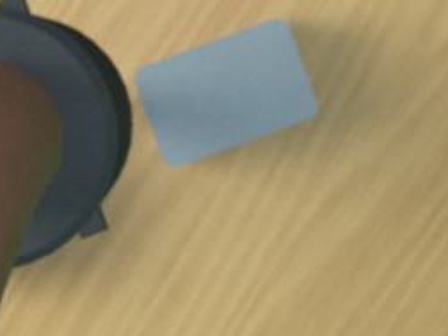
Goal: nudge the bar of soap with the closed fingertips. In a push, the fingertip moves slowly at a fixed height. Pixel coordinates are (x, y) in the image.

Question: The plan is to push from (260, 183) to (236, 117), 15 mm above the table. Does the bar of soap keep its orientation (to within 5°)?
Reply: Yes.
